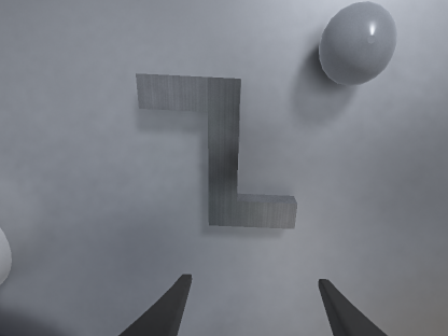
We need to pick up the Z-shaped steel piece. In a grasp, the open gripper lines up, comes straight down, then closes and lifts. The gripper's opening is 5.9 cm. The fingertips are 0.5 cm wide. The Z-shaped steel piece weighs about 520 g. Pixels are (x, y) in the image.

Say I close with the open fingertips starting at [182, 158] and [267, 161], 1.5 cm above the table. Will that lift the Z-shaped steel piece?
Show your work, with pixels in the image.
Way in: clear.
The fingers overlap it by 0.3 cm from their tips.
Width at the pads: 1.9 cm
Once gripped, the pads press on it head-on.
Weight: about 520 g
Center of mass: [224, 156], 0.1 cm horizontally from the middle of where it's gripped
The pads can hold that.
Answer: Yes
